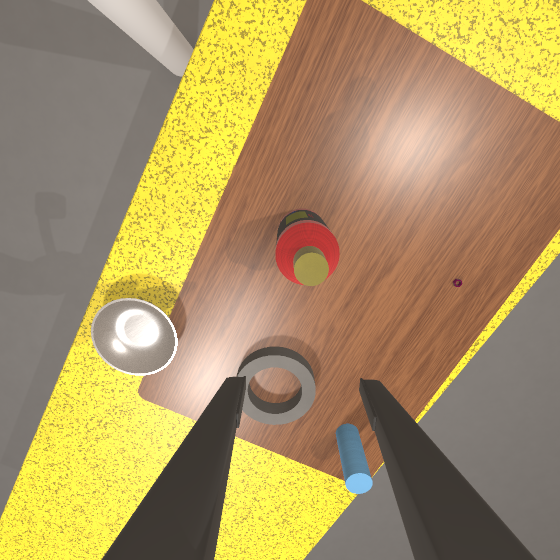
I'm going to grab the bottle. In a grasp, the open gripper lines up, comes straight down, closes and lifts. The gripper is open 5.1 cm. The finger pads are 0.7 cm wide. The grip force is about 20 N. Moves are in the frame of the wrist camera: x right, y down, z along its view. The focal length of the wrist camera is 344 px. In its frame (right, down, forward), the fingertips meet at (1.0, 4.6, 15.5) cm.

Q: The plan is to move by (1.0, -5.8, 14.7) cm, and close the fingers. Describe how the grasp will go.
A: It's held firmly, and lifts cleanly.

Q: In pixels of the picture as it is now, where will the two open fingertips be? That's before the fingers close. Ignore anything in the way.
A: (273, 266) and (331, 267)

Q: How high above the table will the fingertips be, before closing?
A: 14.1 cm

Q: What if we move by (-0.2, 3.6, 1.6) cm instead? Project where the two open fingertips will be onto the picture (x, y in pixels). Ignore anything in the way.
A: (245, 444) and (347, 446)

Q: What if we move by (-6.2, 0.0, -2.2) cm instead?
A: (79, 398) and (210, 401)
